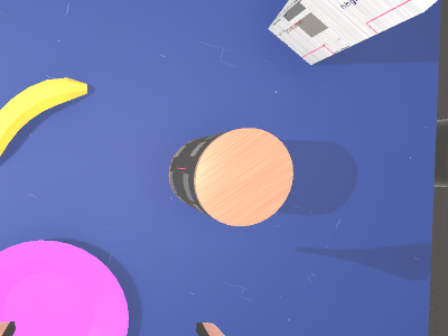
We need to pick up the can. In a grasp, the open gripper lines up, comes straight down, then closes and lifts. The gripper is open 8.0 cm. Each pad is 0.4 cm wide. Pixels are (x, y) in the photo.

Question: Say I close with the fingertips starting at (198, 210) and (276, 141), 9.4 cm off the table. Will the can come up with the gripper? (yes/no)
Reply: yes
